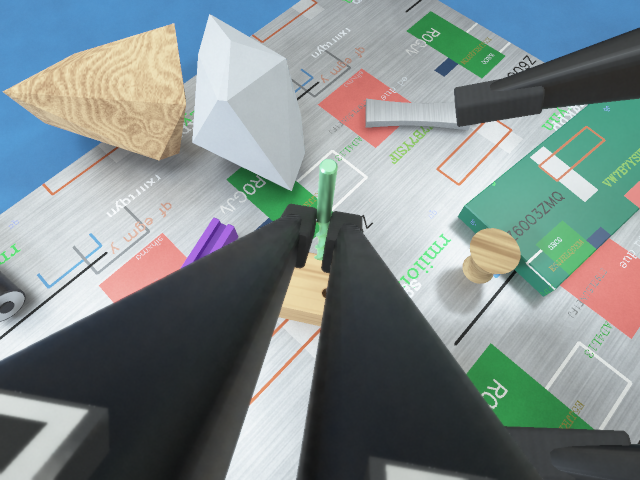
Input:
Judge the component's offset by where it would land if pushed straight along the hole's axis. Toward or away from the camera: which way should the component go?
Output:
Toward the camera
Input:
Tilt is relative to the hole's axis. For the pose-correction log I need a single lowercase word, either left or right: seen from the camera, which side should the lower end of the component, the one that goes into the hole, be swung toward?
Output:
right
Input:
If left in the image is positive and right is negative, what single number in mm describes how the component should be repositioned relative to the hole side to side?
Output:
-3 mm
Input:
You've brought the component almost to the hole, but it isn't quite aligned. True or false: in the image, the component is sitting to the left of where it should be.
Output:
True
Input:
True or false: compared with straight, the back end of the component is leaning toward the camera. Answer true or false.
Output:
true
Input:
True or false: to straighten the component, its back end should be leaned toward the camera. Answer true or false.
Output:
false
